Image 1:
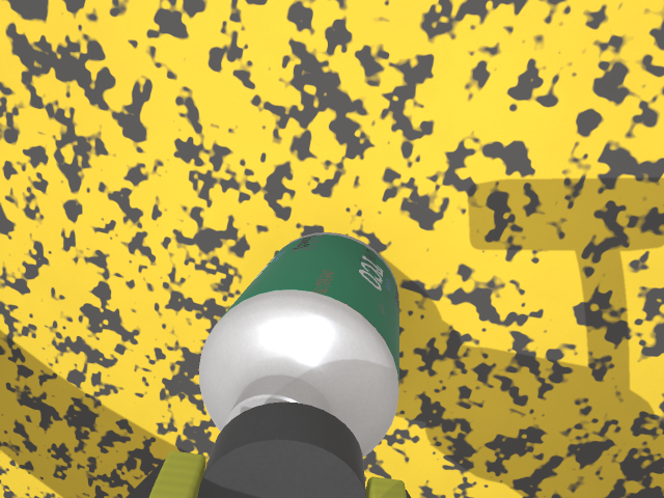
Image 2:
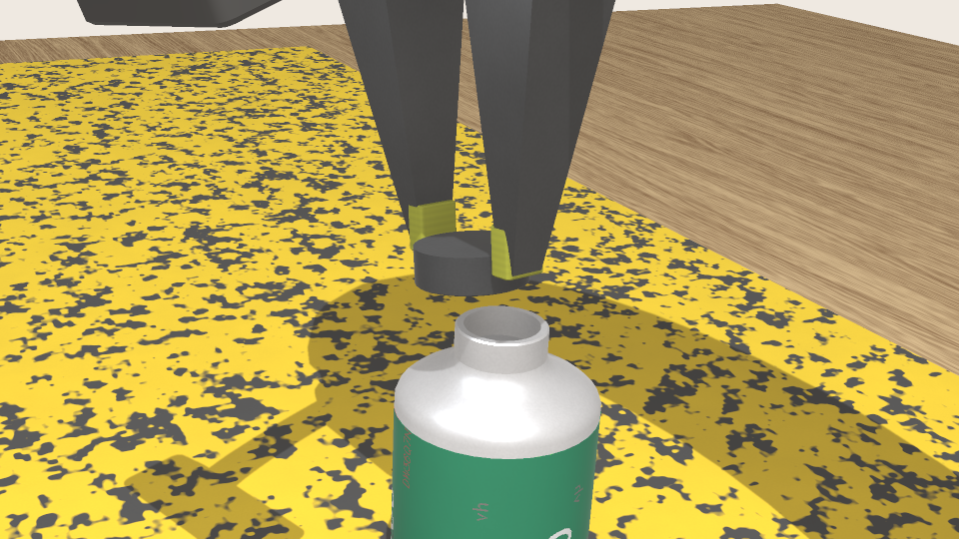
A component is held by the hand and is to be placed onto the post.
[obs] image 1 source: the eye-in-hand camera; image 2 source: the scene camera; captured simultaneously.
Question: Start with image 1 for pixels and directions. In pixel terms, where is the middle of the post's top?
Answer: (275, 442)
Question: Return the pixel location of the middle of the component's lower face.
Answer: (287, 464)
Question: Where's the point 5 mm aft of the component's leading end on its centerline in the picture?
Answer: (285, 482)
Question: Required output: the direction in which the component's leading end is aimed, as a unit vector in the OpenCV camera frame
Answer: [0.00, -0.33, 0.94]
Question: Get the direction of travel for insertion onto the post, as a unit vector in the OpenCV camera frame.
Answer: [0.14, -0.29, 0.94]
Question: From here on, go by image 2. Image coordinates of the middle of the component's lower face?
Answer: (472, 280)
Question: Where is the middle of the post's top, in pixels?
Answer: (502, 324)
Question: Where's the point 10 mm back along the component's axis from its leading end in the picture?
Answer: (471, 247)
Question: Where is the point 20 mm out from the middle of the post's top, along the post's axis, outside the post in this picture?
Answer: (506, 261)
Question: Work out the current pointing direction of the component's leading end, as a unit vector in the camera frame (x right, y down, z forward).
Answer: [0.03, 0.97, 0.26]
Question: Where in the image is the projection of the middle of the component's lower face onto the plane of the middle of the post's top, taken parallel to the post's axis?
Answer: (470, 322)
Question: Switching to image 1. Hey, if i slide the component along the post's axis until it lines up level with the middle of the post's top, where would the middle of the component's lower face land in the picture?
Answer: (300, 423)
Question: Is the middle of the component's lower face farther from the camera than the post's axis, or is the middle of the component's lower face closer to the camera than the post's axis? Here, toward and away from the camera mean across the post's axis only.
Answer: Closer
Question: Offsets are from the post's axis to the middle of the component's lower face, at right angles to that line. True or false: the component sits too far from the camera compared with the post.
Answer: False
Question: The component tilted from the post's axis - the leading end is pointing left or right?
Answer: Left
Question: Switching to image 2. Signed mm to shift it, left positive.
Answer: -9.4 mm
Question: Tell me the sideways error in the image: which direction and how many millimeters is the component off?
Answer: Left, 9.4 mm
